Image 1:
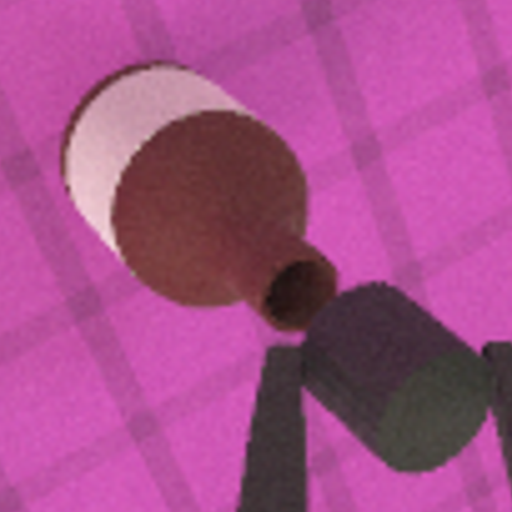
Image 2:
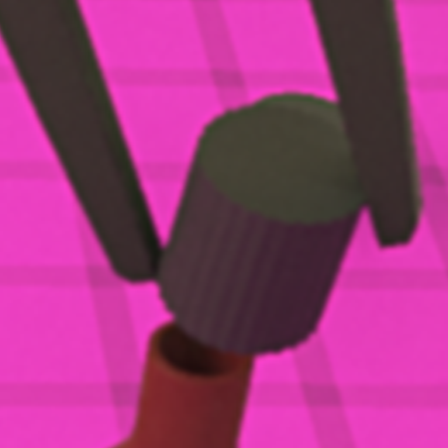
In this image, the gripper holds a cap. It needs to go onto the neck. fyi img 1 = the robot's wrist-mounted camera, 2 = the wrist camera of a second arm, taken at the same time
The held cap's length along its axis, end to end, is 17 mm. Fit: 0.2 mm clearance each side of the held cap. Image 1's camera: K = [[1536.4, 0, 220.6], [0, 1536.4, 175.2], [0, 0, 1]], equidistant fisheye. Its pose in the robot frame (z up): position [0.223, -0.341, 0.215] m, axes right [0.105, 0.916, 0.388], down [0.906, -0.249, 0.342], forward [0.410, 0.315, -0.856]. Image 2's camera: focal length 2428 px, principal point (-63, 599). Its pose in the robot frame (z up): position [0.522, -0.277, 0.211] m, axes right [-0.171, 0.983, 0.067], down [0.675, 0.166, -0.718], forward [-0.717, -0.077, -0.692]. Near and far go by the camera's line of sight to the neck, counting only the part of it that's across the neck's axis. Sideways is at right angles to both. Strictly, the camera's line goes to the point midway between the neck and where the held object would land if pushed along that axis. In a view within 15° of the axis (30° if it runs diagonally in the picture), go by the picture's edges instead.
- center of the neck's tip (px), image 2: (201, 348)
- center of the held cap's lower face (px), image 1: (355, 341)
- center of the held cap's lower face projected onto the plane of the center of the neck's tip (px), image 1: (321, 309)
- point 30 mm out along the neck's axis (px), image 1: (415, 401)
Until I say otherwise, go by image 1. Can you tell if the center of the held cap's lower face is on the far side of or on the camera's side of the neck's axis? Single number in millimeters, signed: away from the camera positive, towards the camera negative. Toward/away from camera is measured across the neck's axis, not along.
+4.2
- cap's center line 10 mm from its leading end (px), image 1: (401, 382)
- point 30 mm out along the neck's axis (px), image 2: (246, 100)
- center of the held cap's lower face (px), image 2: (239, 295)
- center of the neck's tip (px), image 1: (300, 293)
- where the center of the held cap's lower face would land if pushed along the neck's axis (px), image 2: (224, 371)
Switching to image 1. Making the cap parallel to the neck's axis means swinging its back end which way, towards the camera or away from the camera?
towards
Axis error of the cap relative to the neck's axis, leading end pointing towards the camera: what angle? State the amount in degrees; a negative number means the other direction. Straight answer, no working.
+8
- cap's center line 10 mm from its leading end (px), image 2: (264, 221)
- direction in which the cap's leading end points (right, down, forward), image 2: [-0.15, 0.63, 0.77]
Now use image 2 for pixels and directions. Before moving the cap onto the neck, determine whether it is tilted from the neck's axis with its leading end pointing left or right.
left
